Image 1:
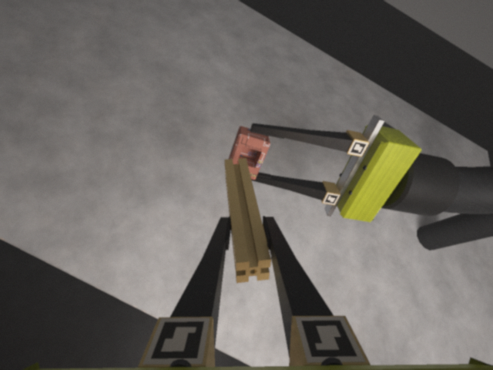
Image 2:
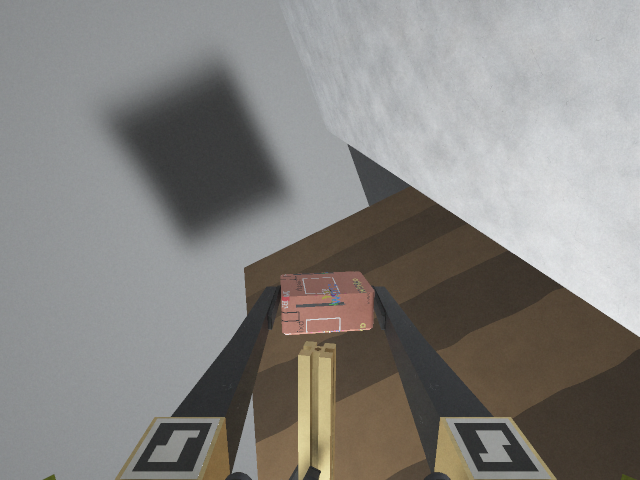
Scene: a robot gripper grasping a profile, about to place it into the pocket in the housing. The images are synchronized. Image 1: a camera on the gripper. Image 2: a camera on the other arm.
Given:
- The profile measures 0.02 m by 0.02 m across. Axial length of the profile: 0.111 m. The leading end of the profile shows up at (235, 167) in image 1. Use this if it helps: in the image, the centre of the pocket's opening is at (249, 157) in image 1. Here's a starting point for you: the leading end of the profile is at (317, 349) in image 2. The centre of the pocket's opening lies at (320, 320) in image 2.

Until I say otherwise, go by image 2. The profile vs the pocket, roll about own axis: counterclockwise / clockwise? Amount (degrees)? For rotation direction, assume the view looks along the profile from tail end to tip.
Counterclockwise, 18 degrees

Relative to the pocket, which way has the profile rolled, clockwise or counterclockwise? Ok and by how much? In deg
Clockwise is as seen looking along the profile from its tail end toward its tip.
Counterclockwise, 18 degrees

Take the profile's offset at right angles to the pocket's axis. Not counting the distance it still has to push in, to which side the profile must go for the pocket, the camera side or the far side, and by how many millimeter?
To the camera side, 14 mm.

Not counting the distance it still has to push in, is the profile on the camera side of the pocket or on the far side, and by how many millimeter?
On the far side, 14 mm.

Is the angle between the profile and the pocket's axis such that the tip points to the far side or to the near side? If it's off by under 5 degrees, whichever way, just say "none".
Far side

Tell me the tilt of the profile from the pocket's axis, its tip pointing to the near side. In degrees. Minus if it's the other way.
-7

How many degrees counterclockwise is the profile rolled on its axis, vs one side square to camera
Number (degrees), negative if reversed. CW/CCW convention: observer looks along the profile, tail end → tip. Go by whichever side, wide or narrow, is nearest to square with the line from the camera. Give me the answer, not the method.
12
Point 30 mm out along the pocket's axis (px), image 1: (250, 173)
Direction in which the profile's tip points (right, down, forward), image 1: [-0.13, -0.60, 0.79]
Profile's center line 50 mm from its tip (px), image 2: (317, 423)
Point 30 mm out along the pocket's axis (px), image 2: (320, 367)
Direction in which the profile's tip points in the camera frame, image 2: [0.01, -0.99, -0.12]
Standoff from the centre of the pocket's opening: 27 mm
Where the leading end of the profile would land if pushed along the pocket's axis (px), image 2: (317, 308)
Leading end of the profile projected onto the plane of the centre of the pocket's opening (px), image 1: (236, 153)

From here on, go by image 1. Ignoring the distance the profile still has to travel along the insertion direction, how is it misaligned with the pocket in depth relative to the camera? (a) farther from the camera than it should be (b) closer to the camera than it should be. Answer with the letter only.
b

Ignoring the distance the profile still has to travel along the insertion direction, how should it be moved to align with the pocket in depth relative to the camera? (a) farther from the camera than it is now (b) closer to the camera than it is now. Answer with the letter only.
a

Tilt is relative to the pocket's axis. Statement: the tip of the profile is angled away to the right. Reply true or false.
false

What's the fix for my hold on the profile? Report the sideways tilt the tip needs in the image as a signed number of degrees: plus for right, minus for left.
7°
